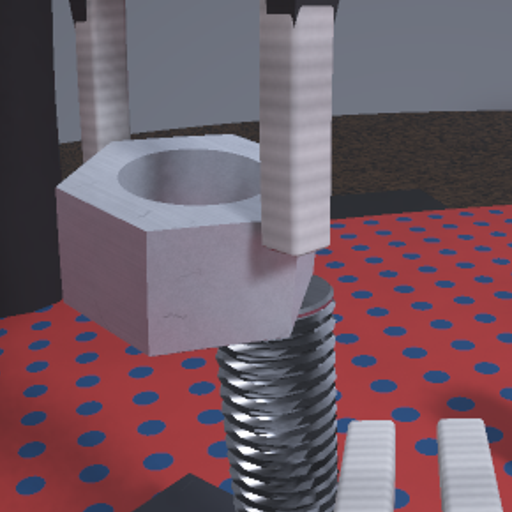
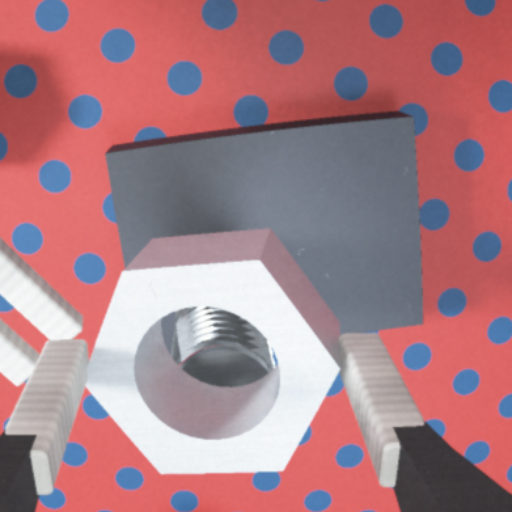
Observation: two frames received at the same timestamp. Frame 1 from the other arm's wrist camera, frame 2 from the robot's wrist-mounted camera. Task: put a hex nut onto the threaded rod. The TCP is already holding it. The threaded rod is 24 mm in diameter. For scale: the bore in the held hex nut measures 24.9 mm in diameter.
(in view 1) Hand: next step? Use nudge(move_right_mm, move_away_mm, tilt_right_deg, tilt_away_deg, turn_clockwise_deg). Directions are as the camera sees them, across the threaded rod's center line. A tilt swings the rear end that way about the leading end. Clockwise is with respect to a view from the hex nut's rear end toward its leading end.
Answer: nudge(14.4, 10.7, -6, 8, 0)
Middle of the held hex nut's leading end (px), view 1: (192, 287)
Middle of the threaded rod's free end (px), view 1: (272, 290)
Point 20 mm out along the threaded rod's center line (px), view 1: (268, 186)
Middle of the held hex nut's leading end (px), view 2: (224, 329)
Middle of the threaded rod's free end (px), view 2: (223, 397)
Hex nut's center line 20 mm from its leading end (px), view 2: (206, 375)
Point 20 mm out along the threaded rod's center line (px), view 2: (225, 447)
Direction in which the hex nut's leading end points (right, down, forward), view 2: [0.14, -0.37, 0.92]
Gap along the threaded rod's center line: 6 mm
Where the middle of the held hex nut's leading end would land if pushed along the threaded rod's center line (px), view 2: (223, 317)
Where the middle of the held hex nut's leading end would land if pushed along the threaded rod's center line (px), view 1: (195, 319)
